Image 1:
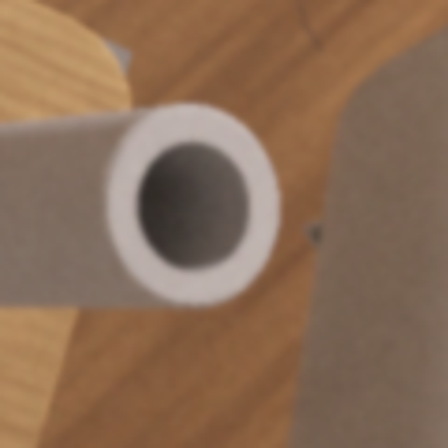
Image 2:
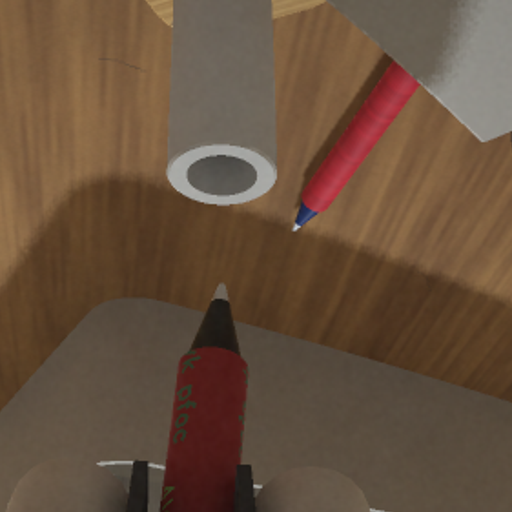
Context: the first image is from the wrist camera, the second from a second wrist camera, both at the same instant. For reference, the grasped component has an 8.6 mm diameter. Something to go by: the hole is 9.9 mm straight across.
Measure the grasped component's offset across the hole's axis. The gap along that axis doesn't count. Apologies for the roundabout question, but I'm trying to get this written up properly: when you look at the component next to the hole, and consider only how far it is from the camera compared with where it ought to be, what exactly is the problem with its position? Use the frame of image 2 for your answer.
It's too close to the camera
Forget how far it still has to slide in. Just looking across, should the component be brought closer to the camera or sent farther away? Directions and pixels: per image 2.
farther away
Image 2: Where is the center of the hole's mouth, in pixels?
(221, 176)
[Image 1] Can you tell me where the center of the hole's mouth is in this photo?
(194, 206)
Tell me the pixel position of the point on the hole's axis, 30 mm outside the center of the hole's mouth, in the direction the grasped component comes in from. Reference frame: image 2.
(219, 368)
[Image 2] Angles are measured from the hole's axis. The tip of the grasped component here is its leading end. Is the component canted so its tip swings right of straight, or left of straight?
Right
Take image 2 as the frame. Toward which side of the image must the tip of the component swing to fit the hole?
Left
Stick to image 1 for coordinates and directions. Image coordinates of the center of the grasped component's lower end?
(308, 228)
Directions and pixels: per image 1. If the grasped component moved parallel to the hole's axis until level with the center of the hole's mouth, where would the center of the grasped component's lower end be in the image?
(166, 233)
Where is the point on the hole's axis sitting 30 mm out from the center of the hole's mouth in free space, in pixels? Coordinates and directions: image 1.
(420, 195)
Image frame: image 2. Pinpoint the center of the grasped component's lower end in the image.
(222, 285)
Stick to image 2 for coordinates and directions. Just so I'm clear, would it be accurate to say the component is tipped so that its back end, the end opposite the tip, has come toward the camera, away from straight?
Yes
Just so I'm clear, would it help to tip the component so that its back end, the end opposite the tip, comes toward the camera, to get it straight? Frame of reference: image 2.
No
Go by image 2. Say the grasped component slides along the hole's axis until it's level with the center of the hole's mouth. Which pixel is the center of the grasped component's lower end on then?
(223, 162)
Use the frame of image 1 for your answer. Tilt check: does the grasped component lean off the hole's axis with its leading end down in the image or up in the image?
Up
